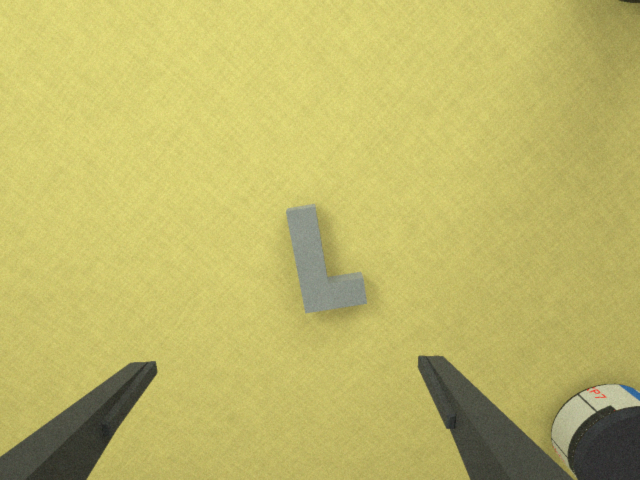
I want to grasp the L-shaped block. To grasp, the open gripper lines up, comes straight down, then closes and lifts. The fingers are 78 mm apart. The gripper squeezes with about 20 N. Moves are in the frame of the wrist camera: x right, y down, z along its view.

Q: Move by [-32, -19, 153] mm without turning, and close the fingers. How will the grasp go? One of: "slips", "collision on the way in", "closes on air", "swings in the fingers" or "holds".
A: collision on the way in

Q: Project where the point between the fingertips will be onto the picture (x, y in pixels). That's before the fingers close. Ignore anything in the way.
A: [262, 264]
